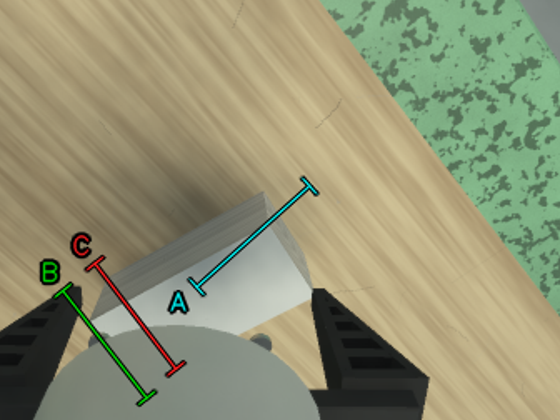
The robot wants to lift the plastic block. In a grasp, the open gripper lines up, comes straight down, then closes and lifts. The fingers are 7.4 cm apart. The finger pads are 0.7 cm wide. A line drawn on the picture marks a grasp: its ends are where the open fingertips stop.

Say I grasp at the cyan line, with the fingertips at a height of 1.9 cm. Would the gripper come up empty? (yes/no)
yes
